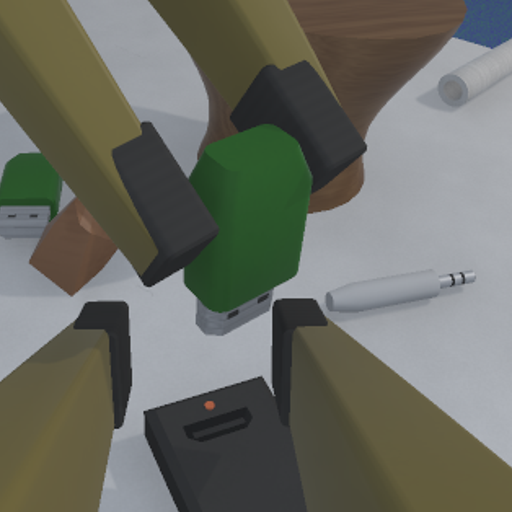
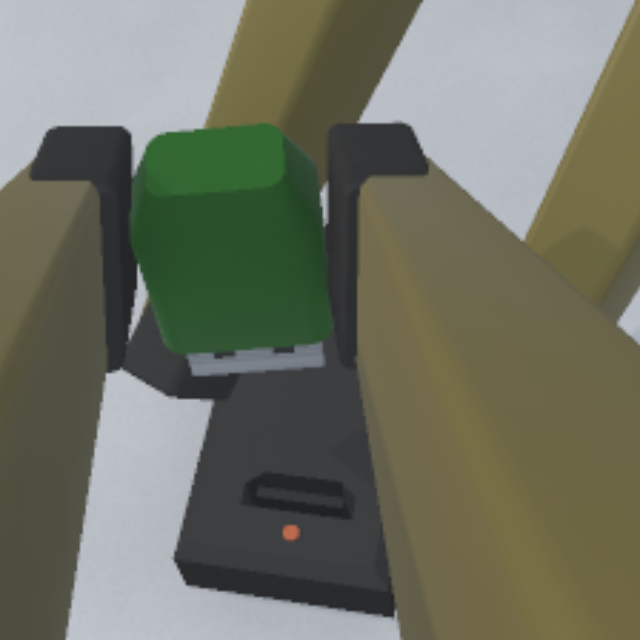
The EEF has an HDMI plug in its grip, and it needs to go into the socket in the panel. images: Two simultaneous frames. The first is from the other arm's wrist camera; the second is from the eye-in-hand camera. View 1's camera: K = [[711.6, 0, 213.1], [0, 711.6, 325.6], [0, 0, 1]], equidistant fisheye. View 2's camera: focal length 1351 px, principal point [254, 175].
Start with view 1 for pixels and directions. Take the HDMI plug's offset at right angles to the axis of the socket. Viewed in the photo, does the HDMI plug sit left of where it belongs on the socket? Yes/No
No

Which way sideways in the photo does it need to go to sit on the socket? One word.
left

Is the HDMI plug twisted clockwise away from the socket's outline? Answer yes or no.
No

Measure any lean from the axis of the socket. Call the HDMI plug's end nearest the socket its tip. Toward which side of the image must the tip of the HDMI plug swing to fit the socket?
Left

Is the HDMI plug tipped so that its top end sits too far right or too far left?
left

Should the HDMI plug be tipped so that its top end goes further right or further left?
right
